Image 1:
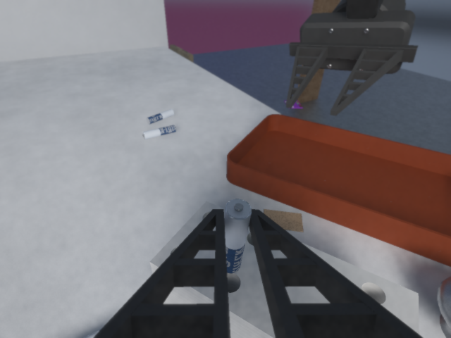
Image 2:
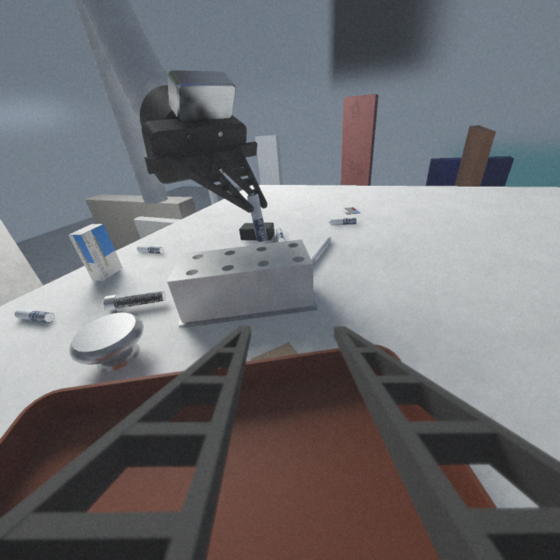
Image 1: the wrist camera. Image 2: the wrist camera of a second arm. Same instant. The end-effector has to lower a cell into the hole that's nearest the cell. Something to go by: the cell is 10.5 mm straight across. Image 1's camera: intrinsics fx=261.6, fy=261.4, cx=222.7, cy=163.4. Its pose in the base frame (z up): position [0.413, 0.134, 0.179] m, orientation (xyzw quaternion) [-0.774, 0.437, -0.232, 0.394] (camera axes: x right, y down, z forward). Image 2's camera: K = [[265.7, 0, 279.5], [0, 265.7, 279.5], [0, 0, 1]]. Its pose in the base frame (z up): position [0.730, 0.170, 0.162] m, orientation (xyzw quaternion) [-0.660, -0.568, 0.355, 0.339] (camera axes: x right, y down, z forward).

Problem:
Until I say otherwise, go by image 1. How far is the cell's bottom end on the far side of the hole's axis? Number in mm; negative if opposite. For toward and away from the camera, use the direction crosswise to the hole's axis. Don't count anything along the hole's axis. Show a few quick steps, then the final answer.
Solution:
Image 1: bottom at (230, 263), hole at (229, 282)
Image 2: bottom at (262, 240), hole at (261, 249)
Let g be the gap along the axis, d the offset away from image 1's camera, and s the offset to the right in image 1
s ≈ -0.3 mm
In image 1 it looks 8.5 mm out along the axis: 0.5 g + 0.86 d = 8.5
In image 2 it looks 8.7 mm out along the axis: 0.91 g - 0.37 d - 0.18 s = 8.7
Solving: g = 10.9 mm, d = 3.5 mm
=> 3.5
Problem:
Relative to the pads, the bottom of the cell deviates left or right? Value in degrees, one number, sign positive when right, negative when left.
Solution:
-2
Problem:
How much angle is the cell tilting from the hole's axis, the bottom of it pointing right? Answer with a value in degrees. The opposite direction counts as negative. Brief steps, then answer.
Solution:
Bottom at (230, 263)
30 mm back along its center line: (235, 229)
If it were straight, that would be at (232, 223)
The difference has a component of 3.4 px right
At about 2.31 px/mm, that's 3.4 / 2.31 = 1.5 mm
Its rear end leans asin(1.5 / 30) = 3° that way, so its bottom points left
=> -3
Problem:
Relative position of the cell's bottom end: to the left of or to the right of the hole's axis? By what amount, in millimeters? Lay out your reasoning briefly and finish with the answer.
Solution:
Bottom at (230, 263), hole at (229, 282)
Gap along the axis ≈ 10.9 mm
Pushed straight in, it lands at (229, 275)
Its miss has a component of 0.6 px left
Scale that way ≈ 1.91 px/mm
Offset = 0.6 / 1.91 = 0.3 mm
=> left, 0.3 mm
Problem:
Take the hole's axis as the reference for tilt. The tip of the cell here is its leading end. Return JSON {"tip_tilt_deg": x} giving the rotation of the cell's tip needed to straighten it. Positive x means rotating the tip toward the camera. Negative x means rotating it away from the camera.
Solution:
{"tip_tilt_deg": 6}
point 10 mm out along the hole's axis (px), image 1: (230, 271)
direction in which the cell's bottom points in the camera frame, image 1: [-0.06, 0.75, 0.66]
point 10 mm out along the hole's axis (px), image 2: (260, 239)
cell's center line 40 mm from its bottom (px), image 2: (253, 199)
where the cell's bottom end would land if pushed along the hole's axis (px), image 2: (263, 250)
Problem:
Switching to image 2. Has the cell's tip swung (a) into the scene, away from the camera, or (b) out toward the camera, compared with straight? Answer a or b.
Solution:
b
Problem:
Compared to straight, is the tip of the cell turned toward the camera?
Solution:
Yes
